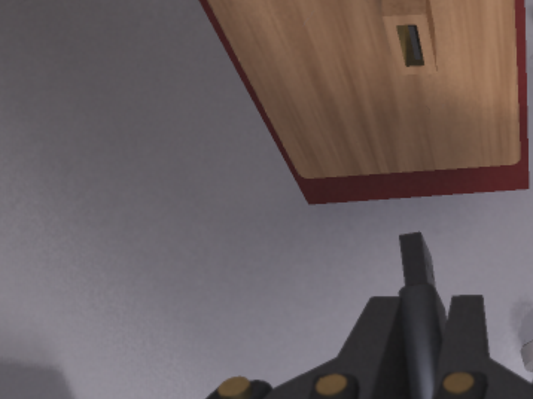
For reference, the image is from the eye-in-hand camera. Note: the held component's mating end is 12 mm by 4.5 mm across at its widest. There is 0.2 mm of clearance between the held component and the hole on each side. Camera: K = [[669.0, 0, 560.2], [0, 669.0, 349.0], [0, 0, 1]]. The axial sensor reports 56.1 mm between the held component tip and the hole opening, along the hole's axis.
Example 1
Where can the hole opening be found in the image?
(410, 46)
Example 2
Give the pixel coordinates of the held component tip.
(415, 245)
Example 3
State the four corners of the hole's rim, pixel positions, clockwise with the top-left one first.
(395, 25), (416, 24), (425, 65), (405, 66)
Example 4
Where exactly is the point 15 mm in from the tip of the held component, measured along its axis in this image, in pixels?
(424, 312)
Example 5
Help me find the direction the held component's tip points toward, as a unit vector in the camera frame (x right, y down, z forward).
[-0.18, -0.94, 0.29]
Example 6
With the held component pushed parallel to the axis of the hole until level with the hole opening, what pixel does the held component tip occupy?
(410, 46)
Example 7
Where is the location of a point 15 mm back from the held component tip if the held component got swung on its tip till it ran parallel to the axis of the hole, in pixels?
(417, 310)
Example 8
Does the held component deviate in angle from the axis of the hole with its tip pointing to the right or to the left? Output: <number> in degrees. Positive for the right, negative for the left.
-5
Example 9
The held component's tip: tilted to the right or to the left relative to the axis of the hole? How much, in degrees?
Left, 5 degrees
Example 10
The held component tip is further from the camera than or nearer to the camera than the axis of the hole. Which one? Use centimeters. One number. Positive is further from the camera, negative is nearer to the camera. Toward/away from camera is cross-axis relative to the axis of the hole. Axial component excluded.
0.0
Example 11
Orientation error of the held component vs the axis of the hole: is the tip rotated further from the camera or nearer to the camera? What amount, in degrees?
Nearer, 5 degrees
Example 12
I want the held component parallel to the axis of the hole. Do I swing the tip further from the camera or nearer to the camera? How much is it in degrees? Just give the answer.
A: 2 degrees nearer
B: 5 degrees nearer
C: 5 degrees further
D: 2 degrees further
C
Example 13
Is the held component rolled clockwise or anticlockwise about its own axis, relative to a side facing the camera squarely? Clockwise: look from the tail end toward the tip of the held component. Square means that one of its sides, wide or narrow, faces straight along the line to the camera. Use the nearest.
Anticlockwise
